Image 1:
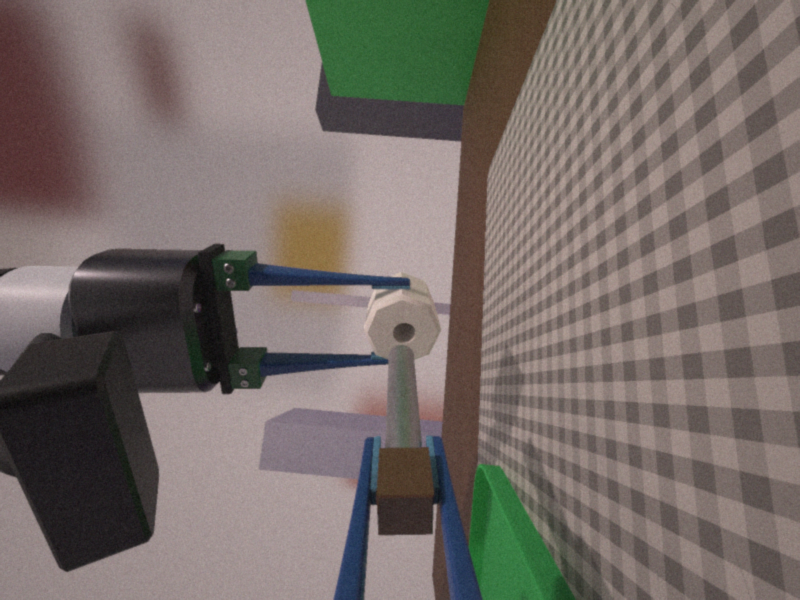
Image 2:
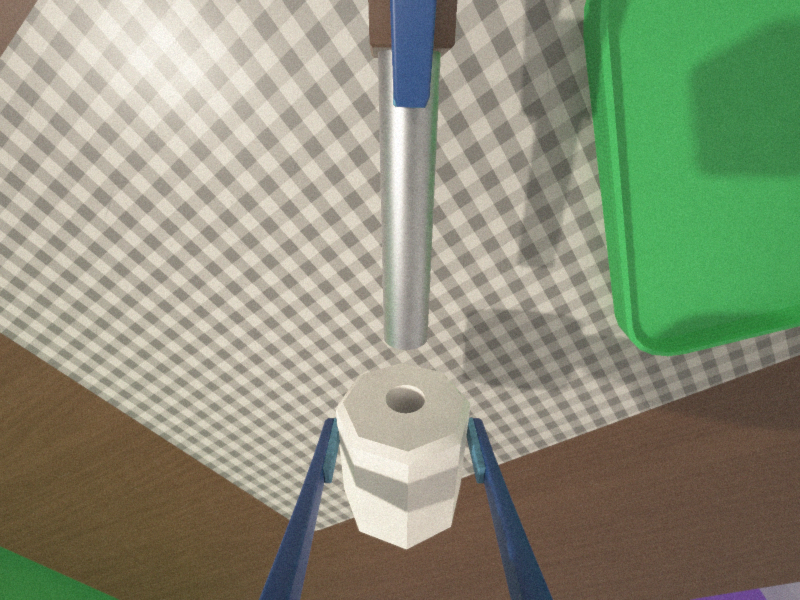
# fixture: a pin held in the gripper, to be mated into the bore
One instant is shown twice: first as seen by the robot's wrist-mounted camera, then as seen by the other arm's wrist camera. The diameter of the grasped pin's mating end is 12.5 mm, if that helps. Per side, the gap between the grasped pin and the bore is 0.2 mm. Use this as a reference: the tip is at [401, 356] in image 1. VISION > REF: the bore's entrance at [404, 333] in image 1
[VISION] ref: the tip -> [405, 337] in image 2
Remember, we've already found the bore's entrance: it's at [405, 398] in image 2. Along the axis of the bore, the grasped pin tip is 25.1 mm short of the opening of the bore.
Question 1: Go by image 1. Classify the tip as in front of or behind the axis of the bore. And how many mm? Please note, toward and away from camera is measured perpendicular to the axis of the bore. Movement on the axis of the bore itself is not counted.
0.3 mm in front

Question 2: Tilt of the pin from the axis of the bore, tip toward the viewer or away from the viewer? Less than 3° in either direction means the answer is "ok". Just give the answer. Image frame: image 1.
ok
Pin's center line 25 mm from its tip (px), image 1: [402, 386]
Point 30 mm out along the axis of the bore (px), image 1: [405, 361]
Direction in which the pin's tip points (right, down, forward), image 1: [-0.01, -0.37, 0.93]
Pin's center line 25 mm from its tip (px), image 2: [406, 254]
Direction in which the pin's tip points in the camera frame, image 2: [0.00, 0.88, 0.47]
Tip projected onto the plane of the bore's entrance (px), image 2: [404, 402]
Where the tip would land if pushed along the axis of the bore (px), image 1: [400, 332]
